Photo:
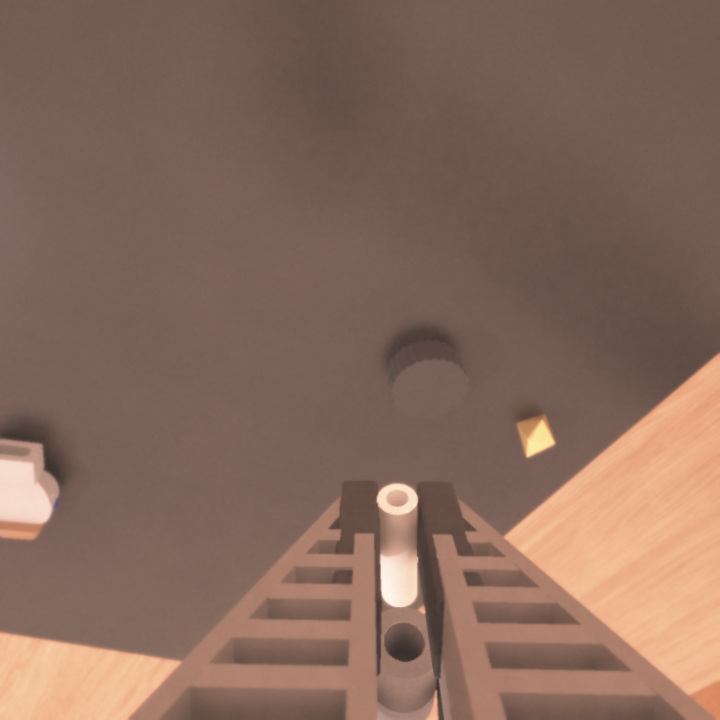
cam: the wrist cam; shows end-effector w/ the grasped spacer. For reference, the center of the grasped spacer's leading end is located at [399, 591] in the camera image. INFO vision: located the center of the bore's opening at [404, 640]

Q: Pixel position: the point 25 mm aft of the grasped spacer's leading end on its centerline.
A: [397, 514]
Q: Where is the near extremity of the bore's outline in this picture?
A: [403, 660]
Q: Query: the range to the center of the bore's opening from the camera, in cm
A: 14.7 cm
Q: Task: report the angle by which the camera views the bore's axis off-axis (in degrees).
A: 30.2 deg
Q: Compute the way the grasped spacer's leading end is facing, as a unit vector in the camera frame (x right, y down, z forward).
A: [0.05, 0.83, 0.55]
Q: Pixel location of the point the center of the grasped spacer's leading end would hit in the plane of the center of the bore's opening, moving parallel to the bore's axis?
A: [397, 631]
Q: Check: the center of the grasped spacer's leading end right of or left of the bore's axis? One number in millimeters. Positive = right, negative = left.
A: -1.7
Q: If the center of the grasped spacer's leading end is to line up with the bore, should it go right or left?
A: Right
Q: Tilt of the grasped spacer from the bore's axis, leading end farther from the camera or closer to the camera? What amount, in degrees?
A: Farther, 0.4 deg
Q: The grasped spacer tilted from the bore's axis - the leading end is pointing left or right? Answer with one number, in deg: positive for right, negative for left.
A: 2.5
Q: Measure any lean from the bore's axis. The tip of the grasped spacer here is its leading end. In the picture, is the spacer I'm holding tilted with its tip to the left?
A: No
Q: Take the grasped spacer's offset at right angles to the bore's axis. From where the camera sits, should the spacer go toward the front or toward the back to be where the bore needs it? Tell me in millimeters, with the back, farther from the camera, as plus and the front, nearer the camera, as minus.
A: -2.2 mm
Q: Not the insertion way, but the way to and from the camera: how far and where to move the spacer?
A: 2.2 mm closer to the camera
